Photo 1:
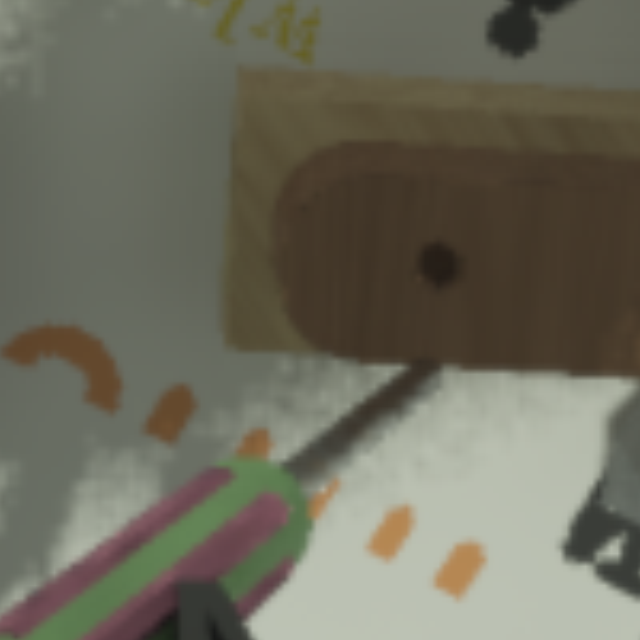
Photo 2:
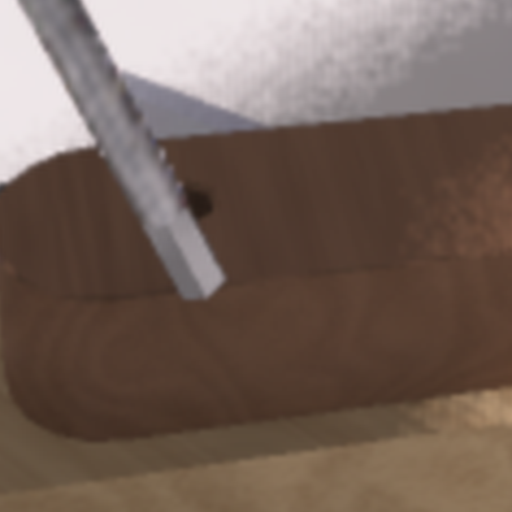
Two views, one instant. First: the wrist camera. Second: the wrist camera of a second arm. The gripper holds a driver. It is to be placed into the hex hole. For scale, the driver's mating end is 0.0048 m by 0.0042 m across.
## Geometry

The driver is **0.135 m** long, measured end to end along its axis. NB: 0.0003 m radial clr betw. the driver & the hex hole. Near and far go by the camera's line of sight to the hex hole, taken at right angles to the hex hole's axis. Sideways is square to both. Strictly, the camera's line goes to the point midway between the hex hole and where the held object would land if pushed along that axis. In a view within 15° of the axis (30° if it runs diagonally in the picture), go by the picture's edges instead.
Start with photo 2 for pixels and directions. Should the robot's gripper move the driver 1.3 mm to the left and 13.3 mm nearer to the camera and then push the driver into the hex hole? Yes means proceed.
No. That move goes the wrong way. Tilt the driver's tail end 21° to the right, pivoting on its tip. Turn it 4° clockwise, as seen from its tail end. Shift the driver 1.3 mm to the left and 13.3 mm further from the camera. Then guide it straight in.
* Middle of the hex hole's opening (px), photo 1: (439, 266)
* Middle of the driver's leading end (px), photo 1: (427, 374)
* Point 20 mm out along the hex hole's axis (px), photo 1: (459, 310)
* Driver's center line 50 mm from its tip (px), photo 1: (309, 471)
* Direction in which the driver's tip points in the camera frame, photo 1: [0.35, -0.20, 0.91]
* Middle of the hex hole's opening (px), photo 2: (187, 200)
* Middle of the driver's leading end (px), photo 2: (203, 284)
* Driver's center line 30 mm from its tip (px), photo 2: (72, 43)
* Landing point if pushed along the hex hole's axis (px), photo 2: (203, 290)
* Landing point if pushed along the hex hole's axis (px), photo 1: (427, 372)
